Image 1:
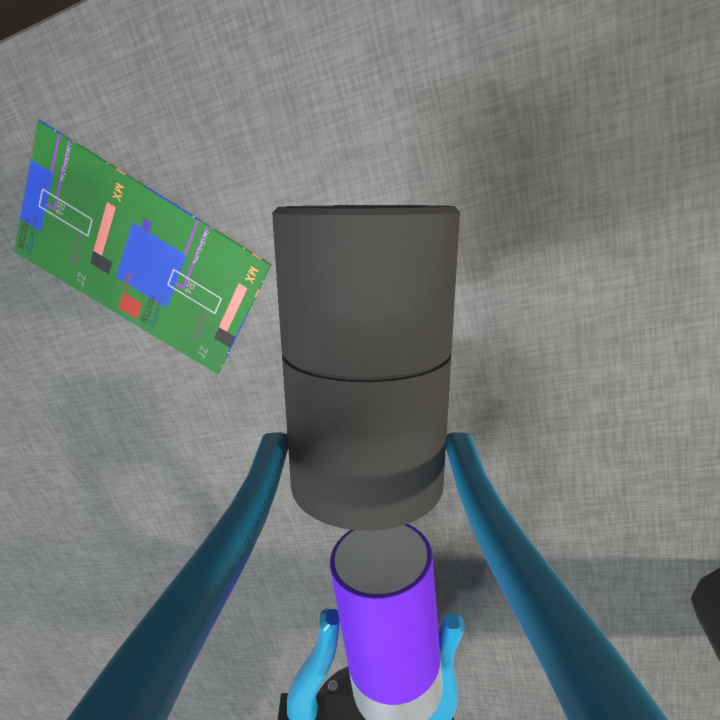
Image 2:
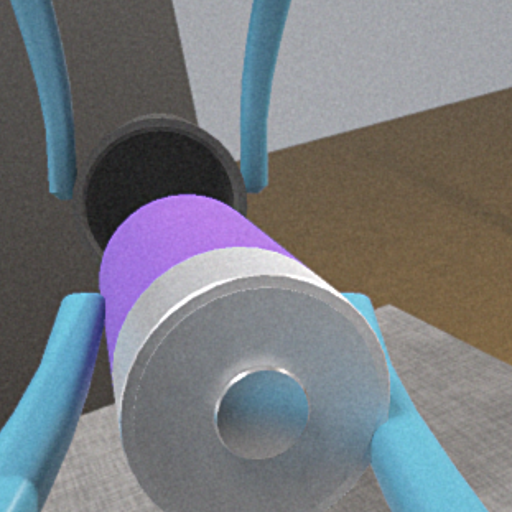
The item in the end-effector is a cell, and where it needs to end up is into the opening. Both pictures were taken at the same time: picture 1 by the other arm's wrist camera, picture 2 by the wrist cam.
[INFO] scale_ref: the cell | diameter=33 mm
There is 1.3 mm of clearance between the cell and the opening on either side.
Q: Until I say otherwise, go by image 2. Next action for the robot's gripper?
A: Swing the cell's tail end 6° left, pivoting on its leading end. Shift the cell 4.4 mm left and 9.5 mm up in the image. Then guide it straight in.
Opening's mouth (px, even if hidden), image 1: [367, 478]
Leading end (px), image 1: [380, 554]
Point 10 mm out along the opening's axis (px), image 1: [367, 509]
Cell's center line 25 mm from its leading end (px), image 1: [388, 611]
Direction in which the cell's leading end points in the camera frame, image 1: [-0.11, -0.93, -0.35]
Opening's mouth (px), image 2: [160, 205]
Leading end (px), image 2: [184, 277]
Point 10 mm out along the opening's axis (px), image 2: [161, 211]
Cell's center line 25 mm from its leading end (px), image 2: [207, 316]
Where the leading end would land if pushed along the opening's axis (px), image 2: [179, 244]
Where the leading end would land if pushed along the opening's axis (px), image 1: [381, 460]

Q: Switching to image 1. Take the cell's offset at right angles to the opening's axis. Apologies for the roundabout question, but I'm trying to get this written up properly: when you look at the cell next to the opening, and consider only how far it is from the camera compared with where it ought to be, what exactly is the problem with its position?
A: It's too far from the camera

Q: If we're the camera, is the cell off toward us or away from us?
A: away from us
